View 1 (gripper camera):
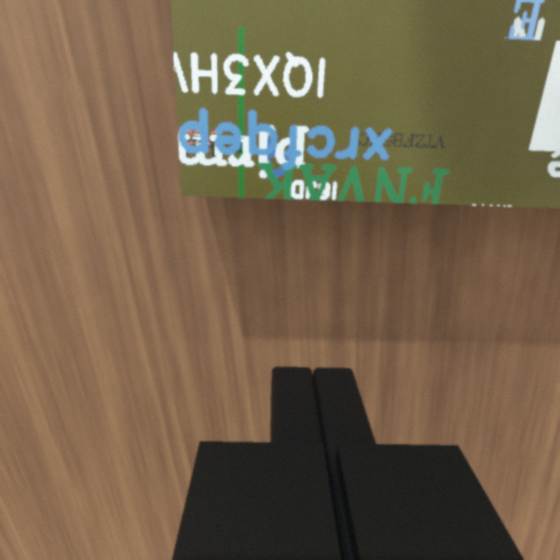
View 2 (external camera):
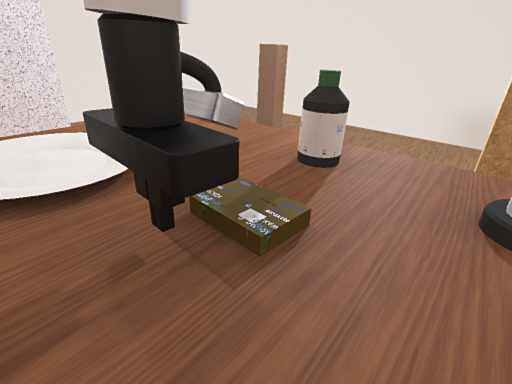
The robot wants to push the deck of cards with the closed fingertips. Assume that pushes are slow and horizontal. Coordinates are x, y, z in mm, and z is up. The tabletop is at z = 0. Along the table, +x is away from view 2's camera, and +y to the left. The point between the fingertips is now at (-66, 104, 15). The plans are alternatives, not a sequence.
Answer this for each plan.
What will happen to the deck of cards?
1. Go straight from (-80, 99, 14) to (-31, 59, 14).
It slides, and turns clockwise by about 5° (seen from above).
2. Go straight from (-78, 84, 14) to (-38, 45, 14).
It slides along with almost no turn.
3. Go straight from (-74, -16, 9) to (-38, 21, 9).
It slides along with almost no turn.
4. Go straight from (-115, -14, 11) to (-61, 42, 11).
It slides, and turns clockwise by about 20° (seen from above).
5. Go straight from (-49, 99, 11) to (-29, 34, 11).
It slides along with almost no turn.
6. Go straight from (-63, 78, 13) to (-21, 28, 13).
It slides along with almost no turn.
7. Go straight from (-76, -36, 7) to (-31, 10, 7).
It slides, and turns counterclockwise by about 10° (seen from above).
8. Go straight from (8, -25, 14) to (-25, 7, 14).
It slides, and turns clockwise by about 10° (seen from above).
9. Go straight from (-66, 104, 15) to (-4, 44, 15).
It slides, and turns clockwise by about 30° (seen from above).
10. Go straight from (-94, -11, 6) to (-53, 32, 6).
It slides, and turns clockwise by about 10° (seen from above).
